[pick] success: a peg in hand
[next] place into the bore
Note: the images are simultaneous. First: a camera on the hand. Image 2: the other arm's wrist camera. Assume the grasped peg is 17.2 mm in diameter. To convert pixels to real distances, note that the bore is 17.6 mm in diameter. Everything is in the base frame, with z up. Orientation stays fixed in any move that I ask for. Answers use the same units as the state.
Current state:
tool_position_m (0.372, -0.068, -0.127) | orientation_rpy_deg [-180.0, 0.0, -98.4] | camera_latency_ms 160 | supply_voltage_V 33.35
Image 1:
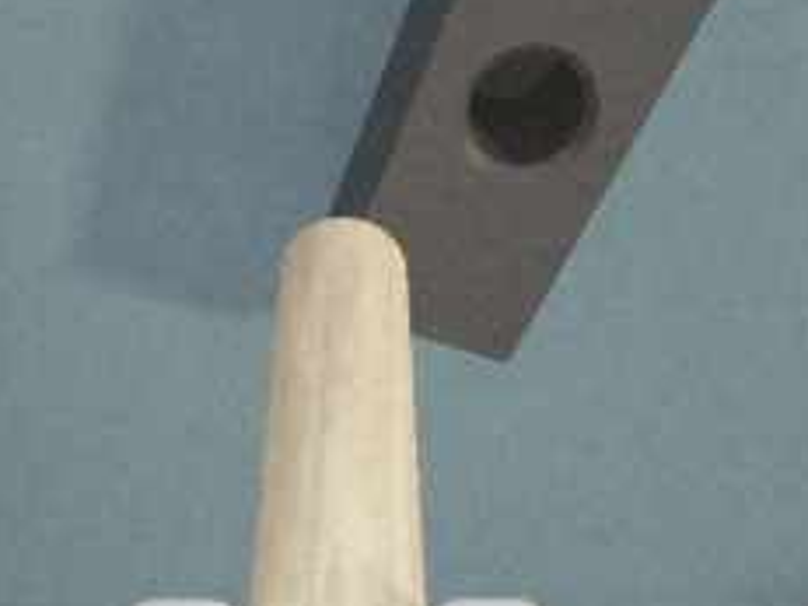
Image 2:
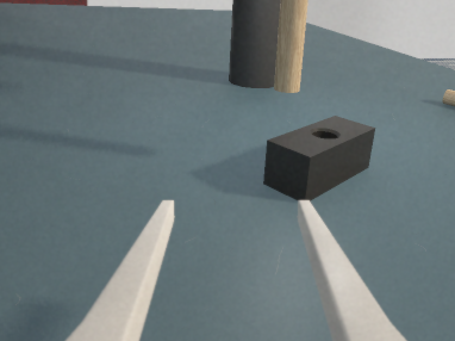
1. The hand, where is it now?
(0.372, -0.068, -0.127)
